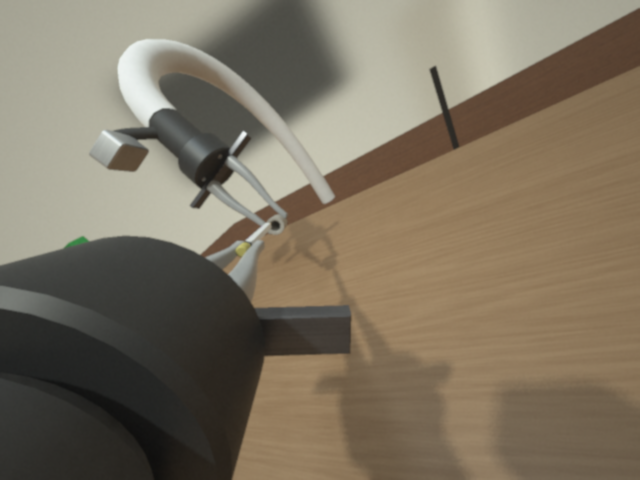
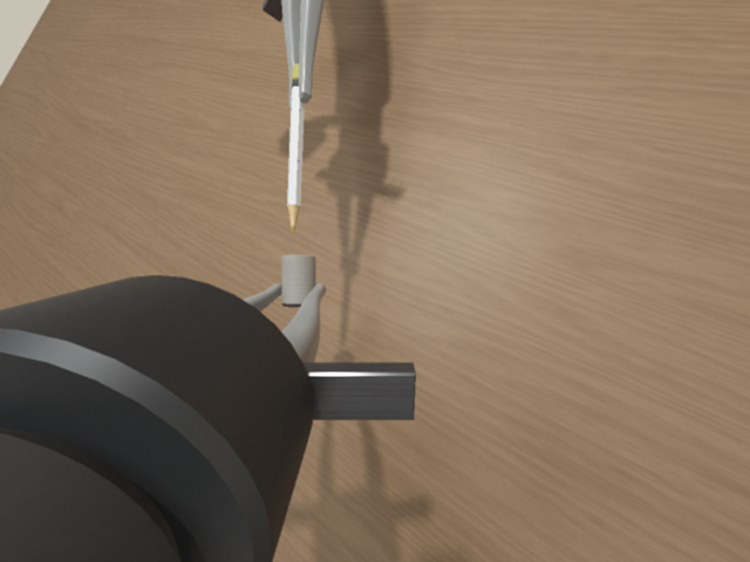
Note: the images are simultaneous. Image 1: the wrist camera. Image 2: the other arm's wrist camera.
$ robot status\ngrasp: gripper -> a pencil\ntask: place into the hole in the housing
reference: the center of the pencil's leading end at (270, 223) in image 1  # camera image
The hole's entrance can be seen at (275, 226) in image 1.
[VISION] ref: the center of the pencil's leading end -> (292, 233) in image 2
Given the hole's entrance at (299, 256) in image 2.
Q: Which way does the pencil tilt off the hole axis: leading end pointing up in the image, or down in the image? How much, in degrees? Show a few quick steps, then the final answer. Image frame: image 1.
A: Leading end at (270, 223)
50 mm back along its center line: (260, 233)
If it were straight, that would be at (259, 231)
The difference has a component of 2.4 px down in the image
At about 1.15 px/mm, that's 2.4 / 1.15 = 2.1 mm
Its rear end leans asin(2.1 / 50) = 2° that way, so its leading end points up in the image
Final answer: 2 degrees up
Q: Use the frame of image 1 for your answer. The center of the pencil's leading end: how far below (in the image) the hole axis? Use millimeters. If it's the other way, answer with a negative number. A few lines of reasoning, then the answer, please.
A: Leading end at (270, 223), hole at (275, 226)
Gap along the axis ≈ 13.3 mm
Pushed straight in, it lands at (272, 221)
Its miss has a component of 4.3 px up in the image
Scale that way ≈ 0.88 px/mm
Offset = 4.3 / 0.88 = 4.9 mm
Final answer: -4.9
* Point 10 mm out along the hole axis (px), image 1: (273, 227)
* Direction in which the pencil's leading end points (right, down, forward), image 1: [-0.03, -0.25, 0.97]
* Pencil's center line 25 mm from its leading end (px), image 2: (294, 192)
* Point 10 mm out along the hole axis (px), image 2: (299, 240)
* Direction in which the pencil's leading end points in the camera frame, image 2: [-0.03, 1.00, -0.02]
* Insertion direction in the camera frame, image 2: [0.00, 1.00, 0.01]
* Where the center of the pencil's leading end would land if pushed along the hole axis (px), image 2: (293, 255)
